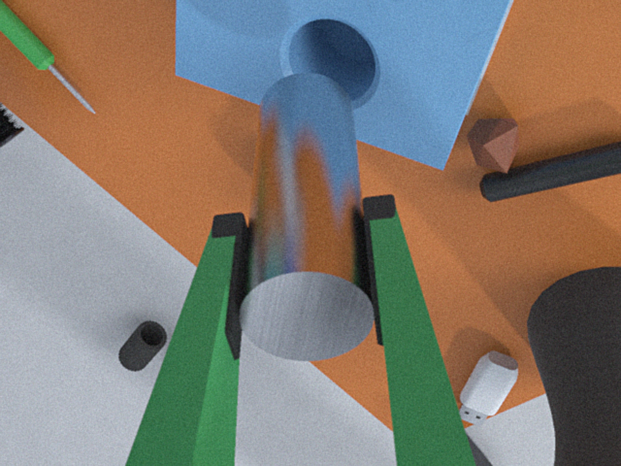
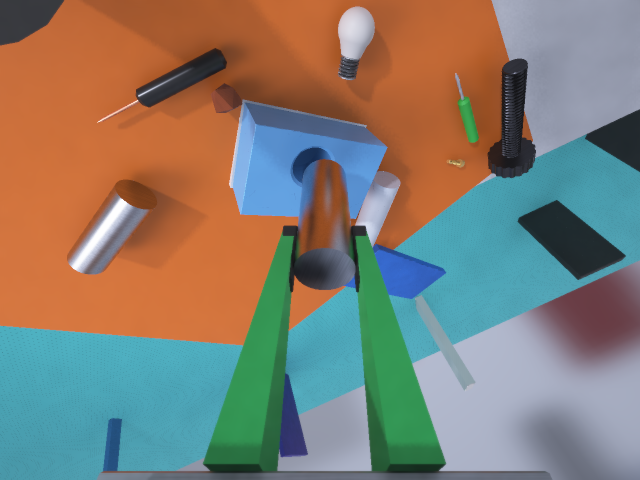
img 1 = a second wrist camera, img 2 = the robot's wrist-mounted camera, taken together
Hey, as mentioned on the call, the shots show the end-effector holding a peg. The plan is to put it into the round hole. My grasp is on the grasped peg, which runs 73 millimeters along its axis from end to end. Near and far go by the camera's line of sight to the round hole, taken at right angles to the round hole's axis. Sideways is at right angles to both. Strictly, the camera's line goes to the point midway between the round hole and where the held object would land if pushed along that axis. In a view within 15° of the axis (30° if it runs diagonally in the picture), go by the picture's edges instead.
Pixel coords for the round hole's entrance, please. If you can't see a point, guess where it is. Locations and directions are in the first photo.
(329, 66)
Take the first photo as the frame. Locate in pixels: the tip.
(306, 115)
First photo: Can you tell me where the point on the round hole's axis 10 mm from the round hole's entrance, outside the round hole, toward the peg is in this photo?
(317, 82)
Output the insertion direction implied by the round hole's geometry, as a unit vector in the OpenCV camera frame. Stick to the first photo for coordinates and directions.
[0.35, -0.64, 0.68]
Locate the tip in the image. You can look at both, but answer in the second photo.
(324, 179)
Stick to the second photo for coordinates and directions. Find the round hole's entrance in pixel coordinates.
(313, 168)
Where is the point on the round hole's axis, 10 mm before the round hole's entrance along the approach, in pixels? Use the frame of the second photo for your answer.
(318, 175)
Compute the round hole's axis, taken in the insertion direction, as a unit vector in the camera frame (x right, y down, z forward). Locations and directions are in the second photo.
[-0.35, -0.64, 0.68]
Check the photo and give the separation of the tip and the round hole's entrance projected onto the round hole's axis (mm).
21
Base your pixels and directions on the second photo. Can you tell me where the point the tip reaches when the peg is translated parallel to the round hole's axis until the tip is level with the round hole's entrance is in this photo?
(313, 162)
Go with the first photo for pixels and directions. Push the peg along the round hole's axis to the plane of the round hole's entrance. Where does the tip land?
(330, 78)
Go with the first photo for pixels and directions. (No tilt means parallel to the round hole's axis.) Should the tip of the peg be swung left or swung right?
It should be swung right.
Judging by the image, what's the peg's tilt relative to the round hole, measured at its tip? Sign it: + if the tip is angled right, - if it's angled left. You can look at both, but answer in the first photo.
-17.2°
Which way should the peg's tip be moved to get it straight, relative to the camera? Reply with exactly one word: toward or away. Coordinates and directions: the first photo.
toward
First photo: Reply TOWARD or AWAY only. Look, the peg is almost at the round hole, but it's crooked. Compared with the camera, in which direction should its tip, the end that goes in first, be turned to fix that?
TOWARD
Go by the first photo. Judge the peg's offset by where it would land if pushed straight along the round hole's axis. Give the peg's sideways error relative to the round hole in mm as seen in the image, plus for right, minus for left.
+3 mm
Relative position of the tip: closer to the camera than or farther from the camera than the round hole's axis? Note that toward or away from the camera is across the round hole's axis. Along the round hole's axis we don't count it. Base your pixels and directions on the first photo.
Farther
